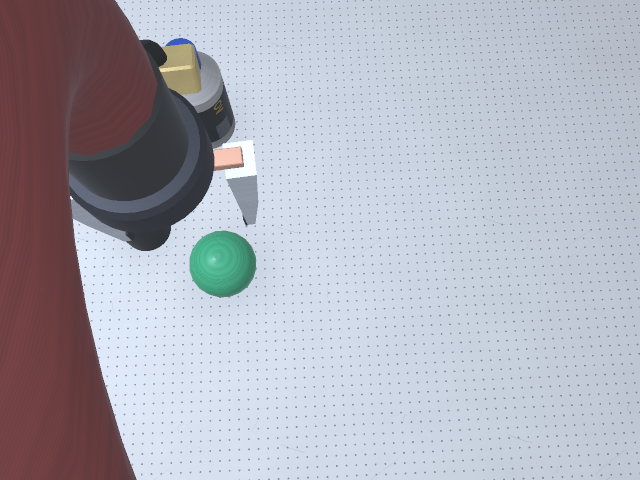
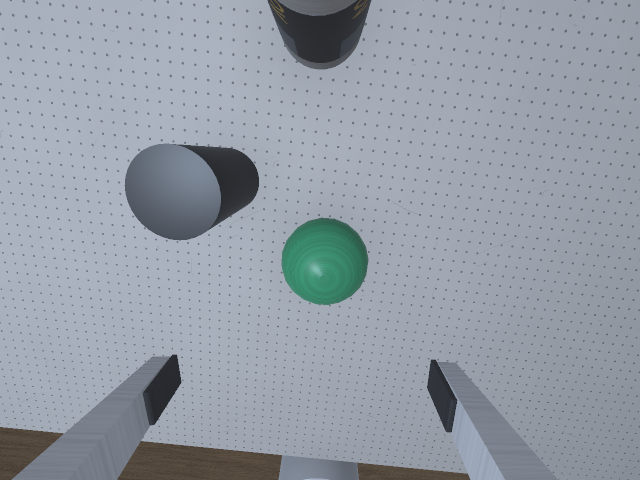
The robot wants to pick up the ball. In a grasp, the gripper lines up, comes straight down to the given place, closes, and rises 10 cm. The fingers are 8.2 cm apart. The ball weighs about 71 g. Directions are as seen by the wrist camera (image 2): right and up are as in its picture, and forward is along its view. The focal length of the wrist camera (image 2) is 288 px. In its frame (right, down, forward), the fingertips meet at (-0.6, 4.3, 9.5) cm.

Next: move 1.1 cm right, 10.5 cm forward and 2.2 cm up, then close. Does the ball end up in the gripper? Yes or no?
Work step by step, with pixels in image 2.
Open fingertips: (268, 269) and (386, 271)
Their height above the table: 3.7 cm
Way in: clear.
The fingers overlap it by 2.4 cm from their tips.
Width at the pads: 5.8 cm
Once gripped, the pads press on it about 10° from head-on.
Weight: about 71 g
Center of mass: (324, 261), 0.4 cm horizontally from the middle of where it's gripped
The pads can hold that.
Answer: Yes
